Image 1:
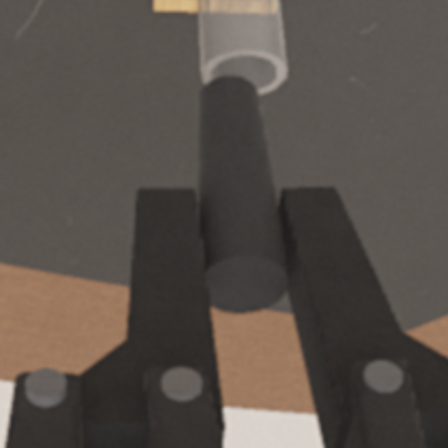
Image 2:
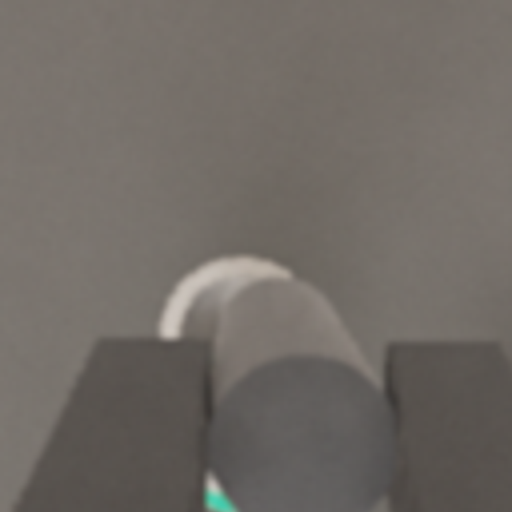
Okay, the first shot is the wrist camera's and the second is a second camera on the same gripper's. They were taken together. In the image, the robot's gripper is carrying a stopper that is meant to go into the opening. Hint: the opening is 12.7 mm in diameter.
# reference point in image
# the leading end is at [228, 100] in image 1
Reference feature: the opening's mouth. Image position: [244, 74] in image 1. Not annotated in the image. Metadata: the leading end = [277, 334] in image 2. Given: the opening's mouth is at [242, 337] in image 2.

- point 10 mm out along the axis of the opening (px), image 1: [247, 121]
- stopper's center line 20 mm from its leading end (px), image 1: [235, 176]
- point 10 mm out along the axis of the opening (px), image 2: [242, 319]
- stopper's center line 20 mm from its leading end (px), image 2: [287, 378]
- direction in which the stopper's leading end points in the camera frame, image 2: [-0.05, -0.03, 1.00]
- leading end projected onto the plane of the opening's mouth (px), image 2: [276, 344]
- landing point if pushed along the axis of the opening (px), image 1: [227, 72]
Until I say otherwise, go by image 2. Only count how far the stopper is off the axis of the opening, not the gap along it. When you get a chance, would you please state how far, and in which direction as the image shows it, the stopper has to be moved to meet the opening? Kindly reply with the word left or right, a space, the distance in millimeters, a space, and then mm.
left 3.3 mm
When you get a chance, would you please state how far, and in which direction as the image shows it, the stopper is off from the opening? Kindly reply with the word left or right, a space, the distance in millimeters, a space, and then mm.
right 3.3 mm
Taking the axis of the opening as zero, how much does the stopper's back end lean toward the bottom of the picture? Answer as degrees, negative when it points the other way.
20
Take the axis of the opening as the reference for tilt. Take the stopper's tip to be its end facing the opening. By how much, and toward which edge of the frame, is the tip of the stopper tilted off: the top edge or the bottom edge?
20° toward the top edge
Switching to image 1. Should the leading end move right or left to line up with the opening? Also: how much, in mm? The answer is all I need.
3.2 mm right
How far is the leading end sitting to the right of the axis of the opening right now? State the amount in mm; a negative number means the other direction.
-3.2
